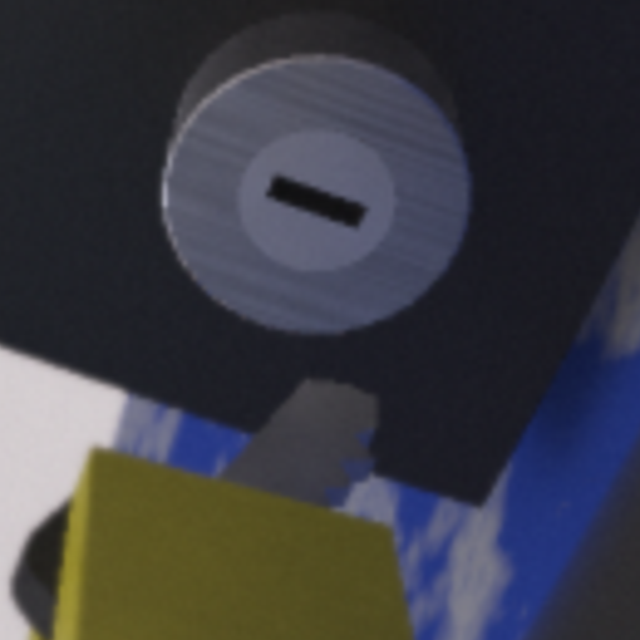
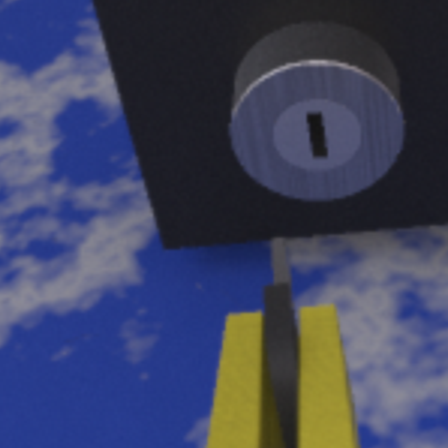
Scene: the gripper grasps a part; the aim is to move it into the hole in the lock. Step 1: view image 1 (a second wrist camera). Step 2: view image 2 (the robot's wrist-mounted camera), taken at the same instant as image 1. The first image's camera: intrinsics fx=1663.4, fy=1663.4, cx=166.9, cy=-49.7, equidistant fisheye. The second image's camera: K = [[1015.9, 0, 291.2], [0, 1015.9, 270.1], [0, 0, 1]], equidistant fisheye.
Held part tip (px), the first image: (358, 400)
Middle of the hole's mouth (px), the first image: (316, 201)
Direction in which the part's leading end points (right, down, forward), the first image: [0.36, -0.07, 0.93]
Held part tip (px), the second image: (281, 256)
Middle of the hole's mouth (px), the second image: (317, 135)
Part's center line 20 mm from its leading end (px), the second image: (286, 313)
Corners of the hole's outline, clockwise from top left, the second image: (306, 113), (321, 111), (328, 157), (312, 158)
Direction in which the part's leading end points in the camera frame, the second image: [-0.04, -0.41, 0.91]
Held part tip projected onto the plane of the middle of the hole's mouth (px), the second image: (284, 168)
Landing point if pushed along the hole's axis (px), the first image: (353, 279)
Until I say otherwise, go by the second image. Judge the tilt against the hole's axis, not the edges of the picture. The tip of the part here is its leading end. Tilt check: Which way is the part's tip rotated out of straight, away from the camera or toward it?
The tip is rotated 20° away from the camera.
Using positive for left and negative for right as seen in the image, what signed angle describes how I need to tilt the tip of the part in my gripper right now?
-3°
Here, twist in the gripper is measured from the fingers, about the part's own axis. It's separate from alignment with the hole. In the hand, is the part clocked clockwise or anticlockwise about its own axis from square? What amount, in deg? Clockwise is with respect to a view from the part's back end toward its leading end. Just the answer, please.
1° anticlockwise
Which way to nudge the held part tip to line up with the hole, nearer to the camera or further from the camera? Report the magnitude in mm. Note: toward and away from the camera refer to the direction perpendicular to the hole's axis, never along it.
7.2 mm nearer
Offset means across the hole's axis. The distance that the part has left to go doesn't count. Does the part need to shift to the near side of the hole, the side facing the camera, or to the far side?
near
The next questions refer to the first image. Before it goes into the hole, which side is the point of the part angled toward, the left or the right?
It's angled toward the right.
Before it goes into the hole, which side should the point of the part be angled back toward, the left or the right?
It should be angled back toward the left.
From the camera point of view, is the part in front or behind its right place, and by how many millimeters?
Behind, 8.4 mm
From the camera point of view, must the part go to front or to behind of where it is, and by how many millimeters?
To front, 8.4 mm
